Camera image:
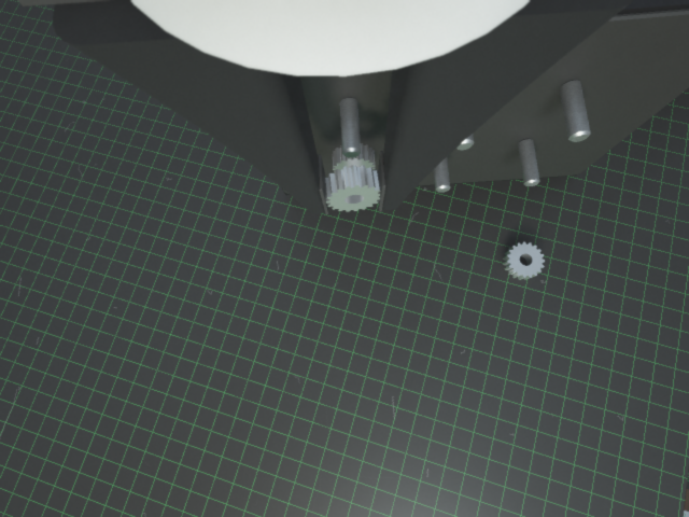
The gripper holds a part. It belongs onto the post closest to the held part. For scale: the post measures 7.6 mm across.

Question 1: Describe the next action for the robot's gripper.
Tilt the part's back end 4 degrees left and 5 degrees away from the camera, pivoting on its leading end. Shift the part 1 mm right and 2 mm towards the camera. Then guide it straight on.
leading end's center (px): x=351, y=180
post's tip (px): x=351, y=154
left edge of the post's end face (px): x=344, y=155
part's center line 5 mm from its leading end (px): x=353, y=191
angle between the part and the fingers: 85 degrees
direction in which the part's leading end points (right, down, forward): [-0.12, -0.95, 0.30]
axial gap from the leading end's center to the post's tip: 10 mm
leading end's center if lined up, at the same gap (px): x=353, y=178
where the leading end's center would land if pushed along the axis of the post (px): x=350, y=157
